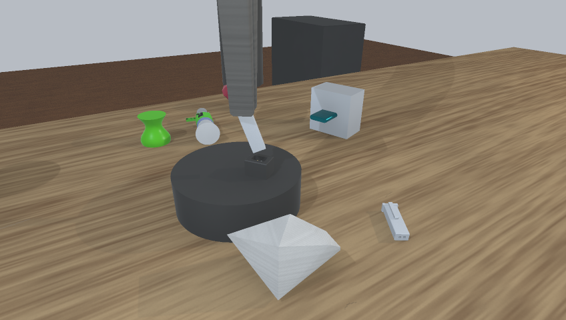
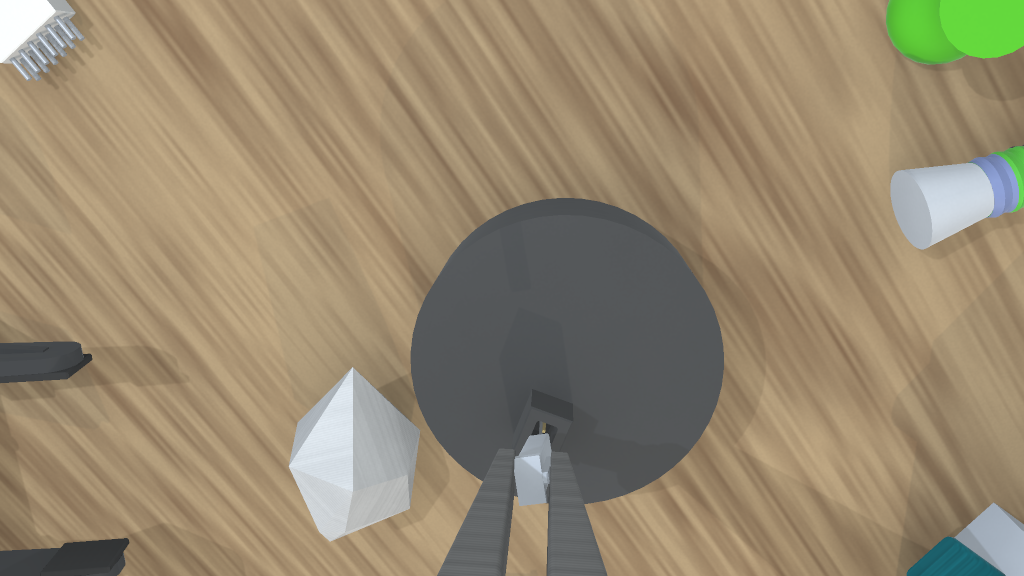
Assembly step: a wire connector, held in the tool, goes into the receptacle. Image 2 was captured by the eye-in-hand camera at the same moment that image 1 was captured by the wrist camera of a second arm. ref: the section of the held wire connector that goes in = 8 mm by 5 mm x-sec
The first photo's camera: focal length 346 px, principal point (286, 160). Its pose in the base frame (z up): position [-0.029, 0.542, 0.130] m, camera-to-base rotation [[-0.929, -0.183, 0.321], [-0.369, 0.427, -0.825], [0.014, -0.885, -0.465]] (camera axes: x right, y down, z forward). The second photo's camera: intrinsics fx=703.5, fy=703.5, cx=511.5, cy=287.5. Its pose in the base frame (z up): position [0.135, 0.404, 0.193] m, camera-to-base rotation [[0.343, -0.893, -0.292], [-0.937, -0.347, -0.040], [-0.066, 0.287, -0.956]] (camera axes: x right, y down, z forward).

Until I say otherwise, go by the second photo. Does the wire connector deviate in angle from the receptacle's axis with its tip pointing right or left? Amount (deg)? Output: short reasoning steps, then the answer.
Tip at (541, 450)
20 mm back along its center line: (533, 469)
If it were straight, that would be at (538, 498)
The difference has a component of 6.6 px left
At about 4.69 px/mm, that's 6.6 / 4.69 = 1.4 mm
Its tail end leans asin(1.4 / 20) = 4° that way, so its tip points right
Answer: Right, 4°

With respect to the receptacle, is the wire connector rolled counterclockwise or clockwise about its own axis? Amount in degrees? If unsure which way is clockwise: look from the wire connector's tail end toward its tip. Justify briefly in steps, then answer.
Across its tip, its midline runs from (530, 452) to (551, 449)
Matched to the receptacle, that would run from (531, 446) to (550, 455)
So it's rolled about 31° counterclockwise
Answer: Counterclockwise, 31°

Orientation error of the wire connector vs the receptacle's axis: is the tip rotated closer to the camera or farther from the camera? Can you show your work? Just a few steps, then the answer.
If it were straight, the wire connector would be seen about 30° from end-on
It's seen about 12° from end-on
Its tail end leans 30 - 12 = 18° closer to the camera, so its tip points farther from the camera
Answer: Farther

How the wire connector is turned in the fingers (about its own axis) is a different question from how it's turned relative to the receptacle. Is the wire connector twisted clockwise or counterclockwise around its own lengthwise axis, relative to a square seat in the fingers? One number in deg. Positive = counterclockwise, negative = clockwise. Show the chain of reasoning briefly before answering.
Across its tip, its midline runs from (530, 452) to (551, 449)
Square in the fingers, that would run from (530, 450) to (551, 451)
So it's rolled about 12° counterclockwise
Answer: 12
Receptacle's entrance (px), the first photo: (259, 158)
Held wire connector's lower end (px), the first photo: (259, 149)
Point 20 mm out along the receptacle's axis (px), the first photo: (258, 127)
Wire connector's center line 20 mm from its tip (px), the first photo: (247, 119)
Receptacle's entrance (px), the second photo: (541, 438)
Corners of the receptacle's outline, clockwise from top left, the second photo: (537, 420), (558, 427), (546, 456), (525, 449)
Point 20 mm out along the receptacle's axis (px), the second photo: (539, 482)
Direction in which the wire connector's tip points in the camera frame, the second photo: [0.12, 0.03, 0.99]
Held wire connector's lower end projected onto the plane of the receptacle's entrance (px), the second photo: (541, 438)
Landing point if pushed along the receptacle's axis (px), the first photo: (259, 158)
